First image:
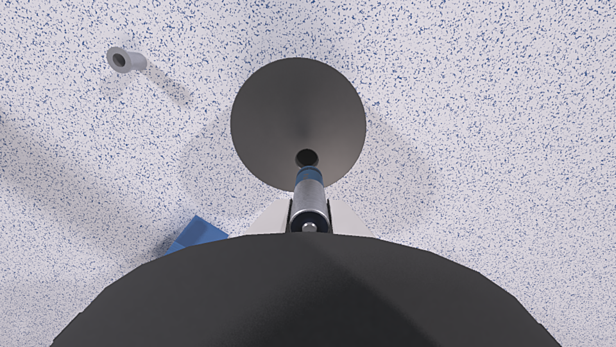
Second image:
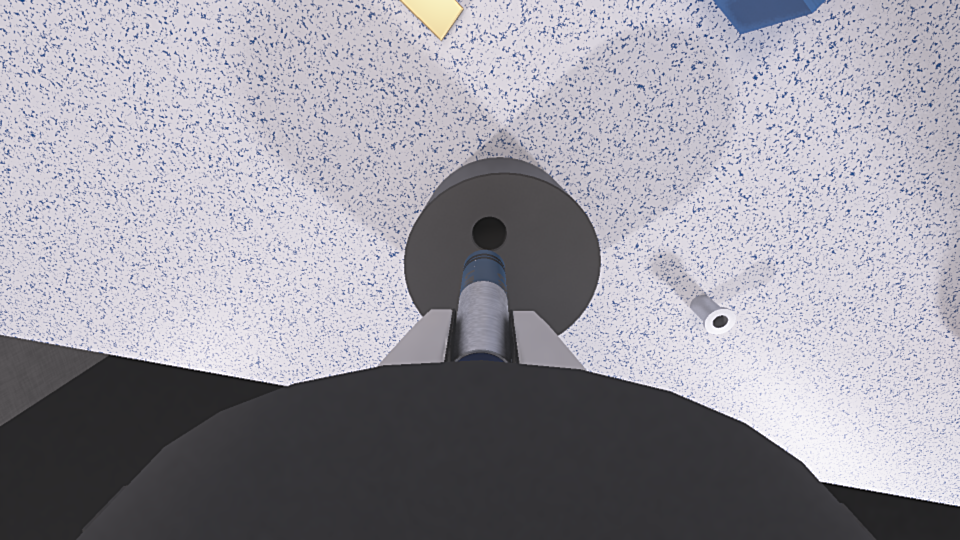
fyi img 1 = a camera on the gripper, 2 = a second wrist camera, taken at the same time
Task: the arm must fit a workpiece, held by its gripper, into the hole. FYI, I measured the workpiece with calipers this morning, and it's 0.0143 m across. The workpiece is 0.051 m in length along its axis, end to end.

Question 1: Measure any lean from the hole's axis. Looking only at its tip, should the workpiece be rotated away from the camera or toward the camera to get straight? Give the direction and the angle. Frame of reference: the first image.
Toward the camera, 5°

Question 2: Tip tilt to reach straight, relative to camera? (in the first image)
5° toward the camera.

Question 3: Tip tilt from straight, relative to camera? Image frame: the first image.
5° away from the camera.

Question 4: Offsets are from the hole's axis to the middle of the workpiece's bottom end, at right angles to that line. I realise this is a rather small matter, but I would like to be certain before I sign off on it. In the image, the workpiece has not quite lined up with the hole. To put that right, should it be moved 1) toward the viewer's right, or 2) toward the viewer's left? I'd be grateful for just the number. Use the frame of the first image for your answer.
2

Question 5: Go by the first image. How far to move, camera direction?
2 mm away from the camera.

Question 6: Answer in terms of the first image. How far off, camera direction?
2 mm too close to the camera.
